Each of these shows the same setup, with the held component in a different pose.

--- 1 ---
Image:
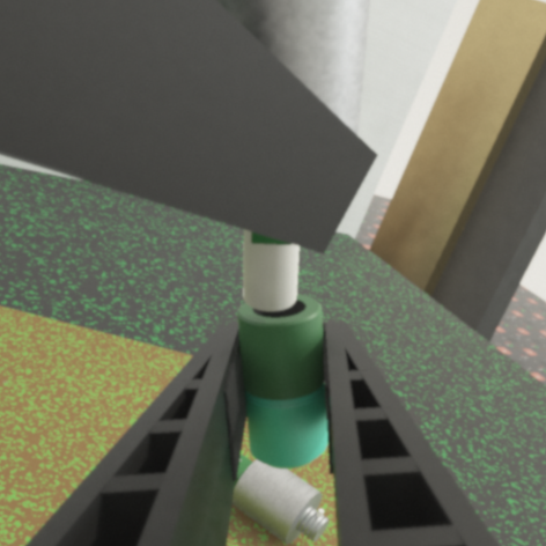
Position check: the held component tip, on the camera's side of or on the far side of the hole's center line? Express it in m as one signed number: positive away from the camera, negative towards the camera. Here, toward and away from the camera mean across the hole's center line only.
-0.0043

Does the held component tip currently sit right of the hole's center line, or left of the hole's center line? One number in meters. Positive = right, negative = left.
-0.0016
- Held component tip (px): (269, 298)
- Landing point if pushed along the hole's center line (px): (271, 317)

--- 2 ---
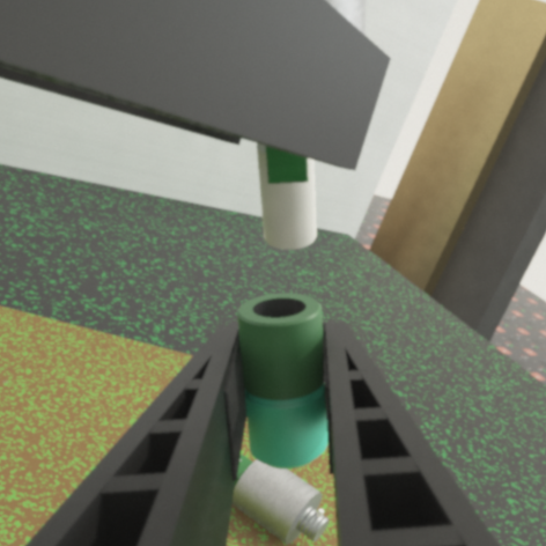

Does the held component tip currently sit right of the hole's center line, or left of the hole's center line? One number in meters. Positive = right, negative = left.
0.0027
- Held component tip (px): (290, 237)
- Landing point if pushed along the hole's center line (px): (294, 307)

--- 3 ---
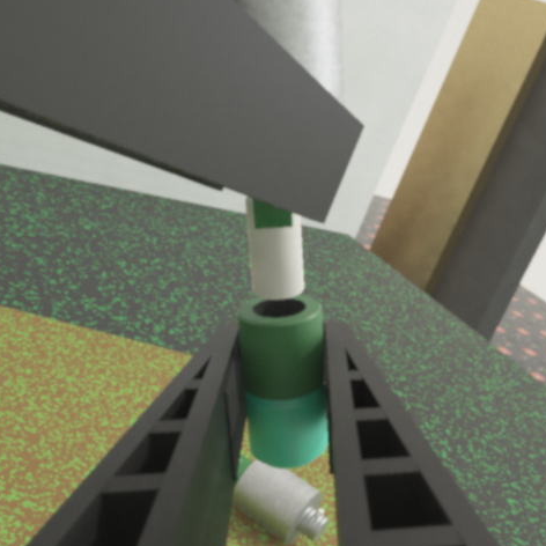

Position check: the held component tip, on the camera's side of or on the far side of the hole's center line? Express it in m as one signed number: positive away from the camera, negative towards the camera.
0.0000

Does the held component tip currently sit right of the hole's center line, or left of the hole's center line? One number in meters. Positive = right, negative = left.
0.0000
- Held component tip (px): (278, 290)
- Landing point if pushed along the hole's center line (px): (279, 307)

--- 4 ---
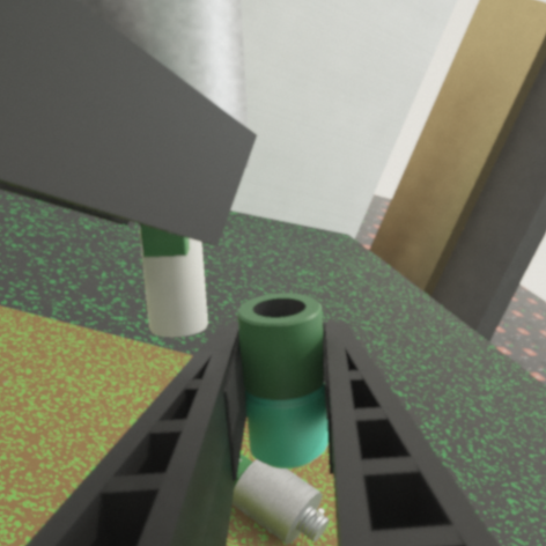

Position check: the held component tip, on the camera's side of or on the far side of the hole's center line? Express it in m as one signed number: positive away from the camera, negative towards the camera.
-0.0097

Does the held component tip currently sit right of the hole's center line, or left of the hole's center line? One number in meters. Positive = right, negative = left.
-0.0169
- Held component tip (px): (179, 327)
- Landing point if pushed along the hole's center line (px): (180, 339)

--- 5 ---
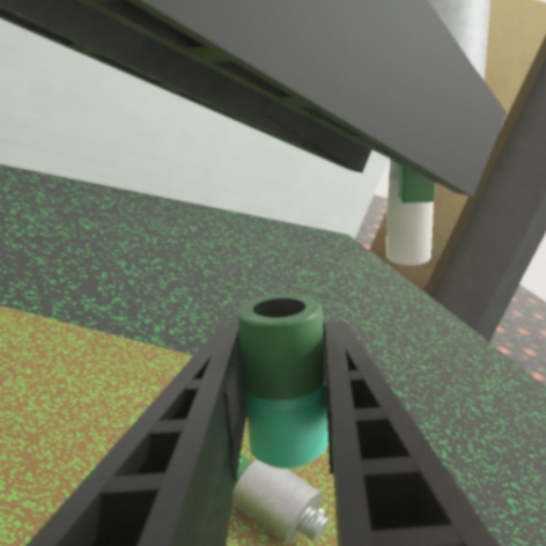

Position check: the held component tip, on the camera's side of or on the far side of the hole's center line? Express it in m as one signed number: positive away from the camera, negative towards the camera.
0.0192

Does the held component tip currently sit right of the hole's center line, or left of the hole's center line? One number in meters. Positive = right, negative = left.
0.0247
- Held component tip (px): (408, 257)
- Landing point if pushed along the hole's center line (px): (408, 268)

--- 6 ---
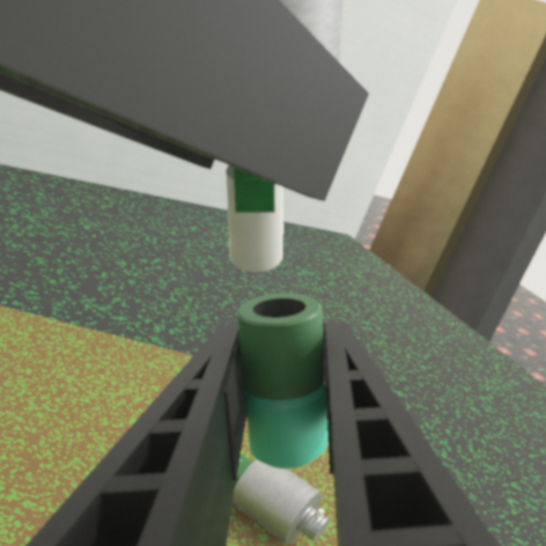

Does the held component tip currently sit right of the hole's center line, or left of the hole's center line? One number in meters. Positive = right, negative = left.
-0.0034
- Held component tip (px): (256, 257)
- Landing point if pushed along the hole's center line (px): (260, 308)

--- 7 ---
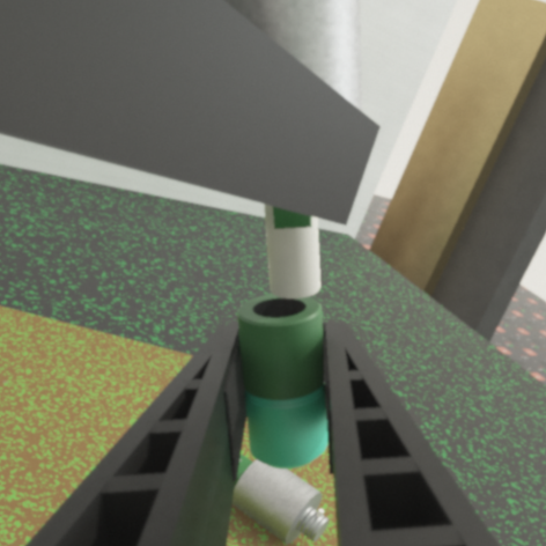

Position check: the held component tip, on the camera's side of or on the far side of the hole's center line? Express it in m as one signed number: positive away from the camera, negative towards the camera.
0.0017

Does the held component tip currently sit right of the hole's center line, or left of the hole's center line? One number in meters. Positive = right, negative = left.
0.0030
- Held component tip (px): (295, 289)
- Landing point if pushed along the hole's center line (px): (296, 303)

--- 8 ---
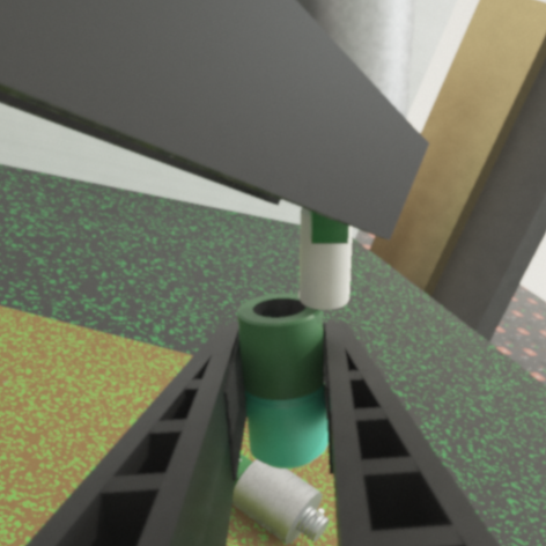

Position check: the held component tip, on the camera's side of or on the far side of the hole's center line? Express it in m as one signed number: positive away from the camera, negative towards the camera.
0.0014

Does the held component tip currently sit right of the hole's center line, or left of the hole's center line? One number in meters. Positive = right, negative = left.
0.0080
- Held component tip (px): (324, 299)
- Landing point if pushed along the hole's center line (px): (324, 302)
